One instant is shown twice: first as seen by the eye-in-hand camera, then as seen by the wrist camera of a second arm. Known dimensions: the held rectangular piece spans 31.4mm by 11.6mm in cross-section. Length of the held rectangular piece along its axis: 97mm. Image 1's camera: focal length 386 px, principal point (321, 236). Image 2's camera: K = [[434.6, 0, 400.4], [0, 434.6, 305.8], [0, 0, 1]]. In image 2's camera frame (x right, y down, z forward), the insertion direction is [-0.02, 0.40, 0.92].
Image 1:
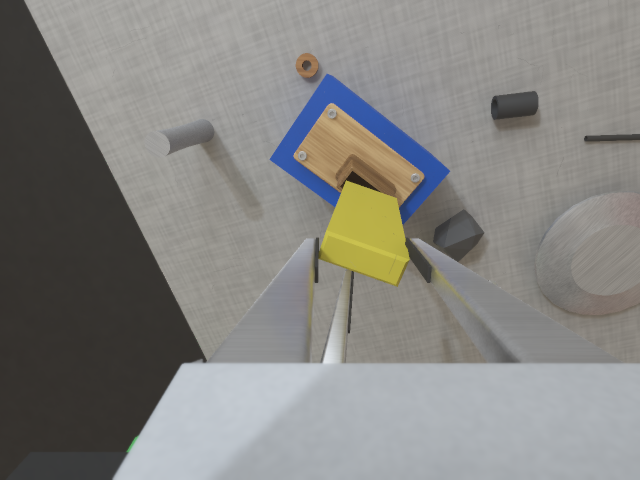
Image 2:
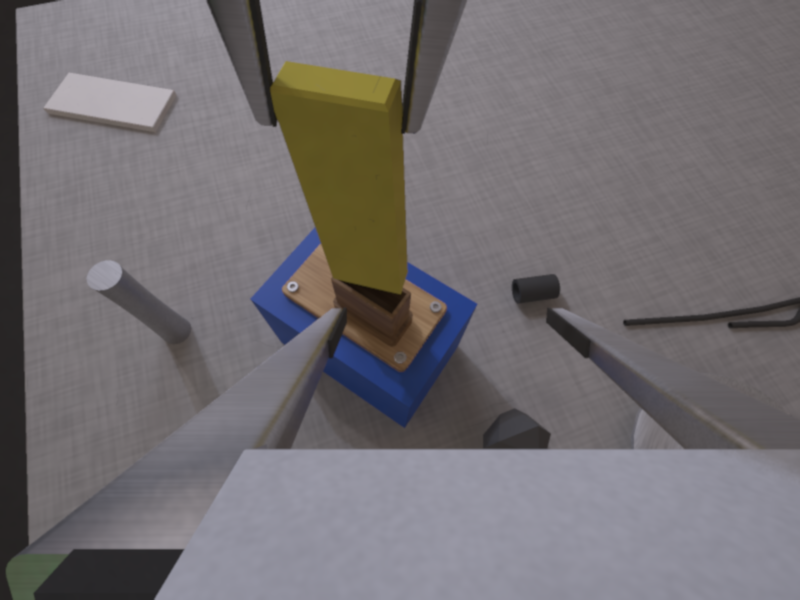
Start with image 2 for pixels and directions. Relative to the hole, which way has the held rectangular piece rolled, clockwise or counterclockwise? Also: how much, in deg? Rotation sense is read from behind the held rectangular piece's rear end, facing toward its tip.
18 degrees counterclockwise
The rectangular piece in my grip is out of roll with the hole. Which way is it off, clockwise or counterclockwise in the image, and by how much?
Counterclockwise, by 18°.
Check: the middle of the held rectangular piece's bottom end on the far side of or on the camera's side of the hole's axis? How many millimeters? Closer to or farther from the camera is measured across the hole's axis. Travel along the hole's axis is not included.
0.2 mm to the far side
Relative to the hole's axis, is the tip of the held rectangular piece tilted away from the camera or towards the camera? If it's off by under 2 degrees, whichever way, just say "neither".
Towards
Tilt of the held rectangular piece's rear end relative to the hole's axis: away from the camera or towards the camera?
Away
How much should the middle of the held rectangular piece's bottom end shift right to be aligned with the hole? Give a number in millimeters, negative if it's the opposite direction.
-0.3
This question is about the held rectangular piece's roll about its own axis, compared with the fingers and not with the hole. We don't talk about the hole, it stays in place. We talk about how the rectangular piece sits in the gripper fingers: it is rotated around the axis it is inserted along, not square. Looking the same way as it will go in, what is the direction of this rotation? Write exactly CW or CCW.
CW
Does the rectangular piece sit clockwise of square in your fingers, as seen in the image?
Yes
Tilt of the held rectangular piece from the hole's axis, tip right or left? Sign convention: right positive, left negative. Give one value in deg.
3
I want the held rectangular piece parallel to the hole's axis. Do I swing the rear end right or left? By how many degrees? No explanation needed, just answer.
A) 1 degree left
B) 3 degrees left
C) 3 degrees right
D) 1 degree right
C
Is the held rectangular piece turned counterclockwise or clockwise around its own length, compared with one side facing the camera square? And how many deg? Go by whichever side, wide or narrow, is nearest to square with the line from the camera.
27 degrees clockwise
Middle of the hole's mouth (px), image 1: (367, 194)
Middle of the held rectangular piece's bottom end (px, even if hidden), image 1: (368, 197)
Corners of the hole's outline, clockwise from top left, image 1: (352, 170), (393, 201), (381, 216), (340, 186)
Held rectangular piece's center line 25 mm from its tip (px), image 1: (367, 208)
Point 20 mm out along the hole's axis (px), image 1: (368, 203)
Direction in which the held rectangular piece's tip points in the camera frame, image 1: [0.13, -0.32, 0.94]
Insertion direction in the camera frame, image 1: [0.08, -0.36, 0.93]
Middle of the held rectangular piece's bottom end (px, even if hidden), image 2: (370, 276)
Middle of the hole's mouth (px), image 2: (370, 285)
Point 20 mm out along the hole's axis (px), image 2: (368, 265)
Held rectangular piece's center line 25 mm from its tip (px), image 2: (364, 245)
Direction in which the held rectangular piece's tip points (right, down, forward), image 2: [0.03, 0.43, 0.90]
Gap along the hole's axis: 9.1 mm
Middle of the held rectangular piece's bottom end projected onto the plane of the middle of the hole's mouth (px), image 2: (371, 285)
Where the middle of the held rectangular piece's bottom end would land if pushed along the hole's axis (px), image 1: (367, 193)
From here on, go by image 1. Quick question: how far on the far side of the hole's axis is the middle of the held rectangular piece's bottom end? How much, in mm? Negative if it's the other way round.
-0.2
